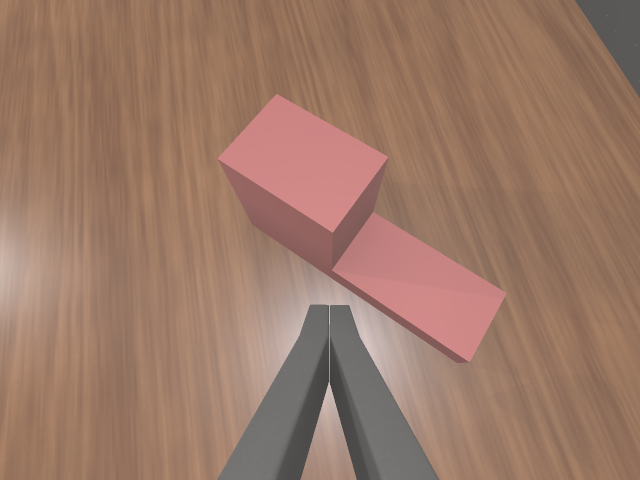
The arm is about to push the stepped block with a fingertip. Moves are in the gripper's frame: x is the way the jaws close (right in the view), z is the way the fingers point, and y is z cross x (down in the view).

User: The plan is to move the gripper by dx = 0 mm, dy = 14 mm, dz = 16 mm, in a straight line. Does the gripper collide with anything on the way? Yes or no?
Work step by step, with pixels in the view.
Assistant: Path of the gripper's tip: [329, 328] to [329, 334]
Height above the table: 37 mm to 15 mm
Nothing is in the way.
Answer: No

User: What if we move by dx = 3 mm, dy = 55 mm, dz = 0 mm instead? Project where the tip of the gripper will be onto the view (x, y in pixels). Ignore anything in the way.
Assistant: [337, 451]

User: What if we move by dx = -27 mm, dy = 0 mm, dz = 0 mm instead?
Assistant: [248, 327]

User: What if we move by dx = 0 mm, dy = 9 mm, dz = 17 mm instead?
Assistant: [329, 321]

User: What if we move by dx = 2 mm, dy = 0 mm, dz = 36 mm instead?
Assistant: [334, 277]

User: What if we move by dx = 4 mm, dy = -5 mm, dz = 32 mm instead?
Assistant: [339, 270]
